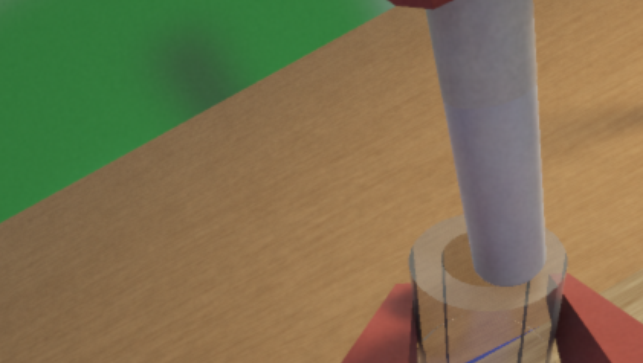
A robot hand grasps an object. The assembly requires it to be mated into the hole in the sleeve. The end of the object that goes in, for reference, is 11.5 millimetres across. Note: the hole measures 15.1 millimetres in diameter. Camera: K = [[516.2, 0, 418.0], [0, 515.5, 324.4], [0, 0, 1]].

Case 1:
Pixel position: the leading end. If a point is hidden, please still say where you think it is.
[509, 264]
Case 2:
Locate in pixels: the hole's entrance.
[486, 256]
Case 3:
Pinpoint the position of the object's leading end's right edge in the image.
[542, 262]
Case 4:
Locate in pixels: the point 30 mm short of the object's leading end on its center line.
[487, 75]
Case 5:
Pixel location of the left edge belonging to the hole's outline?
[441, 255]
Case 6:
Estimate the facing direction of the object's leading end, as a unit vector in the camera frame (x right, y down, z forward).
[0.22, 0.67, 0.71]
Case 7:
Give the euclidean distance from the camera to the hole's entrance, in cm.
8.8 cm
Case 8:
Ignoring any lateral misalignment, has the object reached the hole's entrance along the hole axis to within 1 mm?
Yes
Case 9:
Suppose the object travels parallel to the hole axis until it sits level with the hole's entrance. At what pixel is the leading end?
[509, 268]
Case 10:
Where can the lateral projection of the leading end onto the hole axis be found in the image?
[486, 252]
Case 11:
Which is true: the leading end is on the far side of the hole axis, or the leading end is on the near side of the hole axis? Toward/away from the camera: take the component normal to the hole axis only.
Near side
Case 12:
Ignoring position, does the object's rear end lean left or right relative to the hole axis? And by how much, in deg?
Left, 8.2°
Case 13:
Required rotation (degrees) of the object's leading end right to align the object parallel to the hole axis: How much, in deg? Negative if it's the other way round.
-8.2
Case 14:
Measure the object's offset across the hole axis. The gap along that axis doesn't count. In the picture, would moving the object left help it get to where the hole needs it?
Yes
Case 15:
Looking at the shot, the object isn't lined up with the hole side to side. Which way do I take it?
Left
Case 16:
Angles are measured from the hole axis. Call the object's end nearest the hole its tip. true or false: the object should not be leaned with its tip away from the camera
true
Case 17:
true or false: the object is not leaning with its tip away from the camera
false
